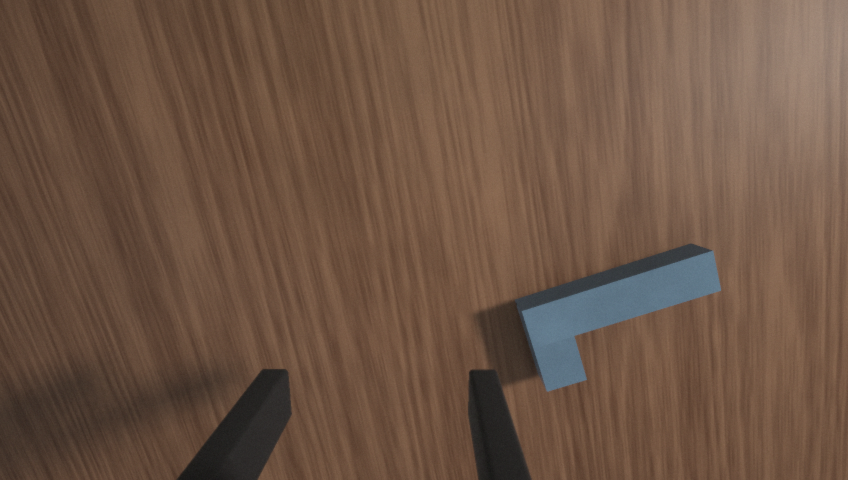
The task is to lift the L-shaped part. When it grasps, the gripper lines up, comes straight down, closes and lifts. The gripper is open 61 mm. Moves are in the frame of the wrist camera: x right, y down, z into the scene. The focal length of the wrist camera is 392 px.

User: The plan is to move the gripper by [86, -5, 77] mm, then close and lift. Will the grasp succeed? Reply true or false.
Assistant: false
